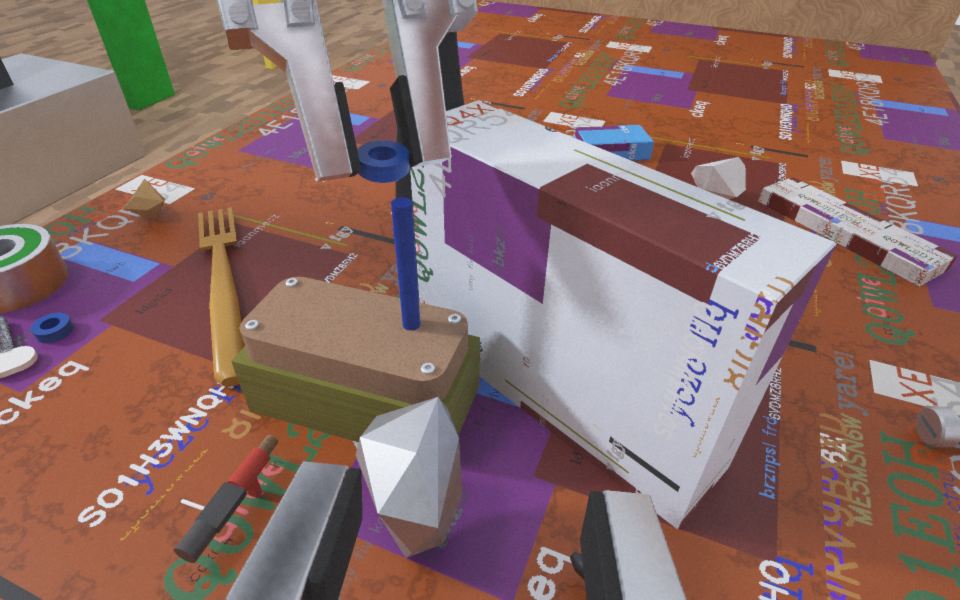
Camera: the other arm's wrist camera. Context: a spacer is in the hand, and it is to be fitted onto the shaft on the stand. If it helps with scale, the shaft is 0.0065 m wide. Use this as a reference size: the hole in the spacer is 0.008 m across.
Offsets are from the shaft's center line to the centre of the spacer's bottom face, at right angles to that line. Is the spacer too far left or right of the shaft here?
left
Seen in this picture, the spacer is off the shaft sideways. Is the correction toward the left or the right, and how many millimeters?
Toward the right, 4.5 mm
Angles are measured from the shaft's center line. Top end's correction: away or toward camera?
away
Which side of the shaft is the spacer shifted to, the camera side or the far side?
The camera side, 1.5 mm.
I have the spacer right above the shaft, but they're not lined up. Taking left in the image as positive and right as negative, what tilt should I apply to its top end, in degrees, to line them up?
2°
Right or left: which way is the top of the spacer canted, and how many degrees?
Right, 2 degrees
